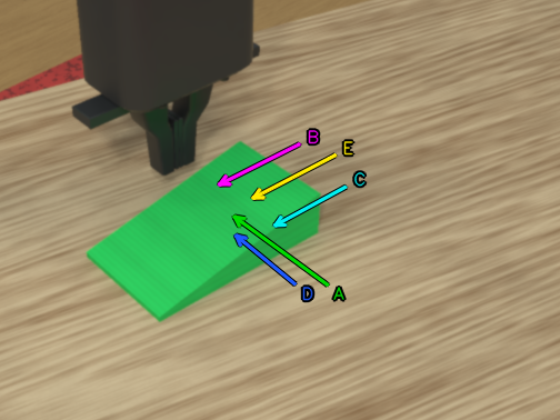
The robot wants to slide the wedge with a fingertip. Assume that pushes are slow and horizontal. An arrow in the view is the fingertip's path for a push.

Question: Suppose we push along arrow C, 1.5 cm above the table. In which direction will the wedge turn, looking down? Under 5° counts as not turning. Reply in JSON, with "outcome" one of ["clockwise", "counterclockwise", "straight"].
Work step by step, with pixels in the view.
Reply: The push goes from (345, 187) to (275, 225).
In the view, it goes mostly left.
The center of mass is at (222, 221). Projected to the push's height, it's at (222, 207).
The push's line passes below the center of mass.
Pushing left, below the center of mass, turns it clockwise.
Answer: {"outcome": "clockwise"}
